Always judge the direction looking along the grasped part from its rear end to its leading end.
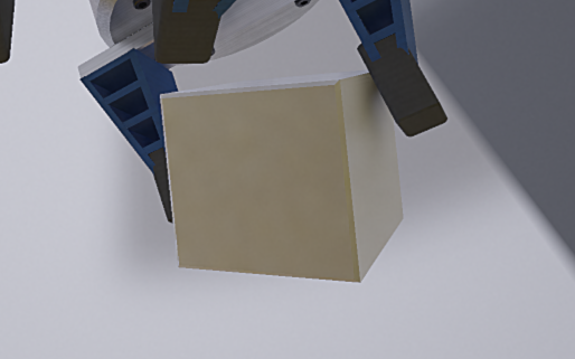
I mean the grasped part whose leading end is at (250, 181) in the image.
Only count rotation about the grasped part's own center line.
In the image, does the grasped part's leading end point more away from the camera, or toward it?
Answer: toward
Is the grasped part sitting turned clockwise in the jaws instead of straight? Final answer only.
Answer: no
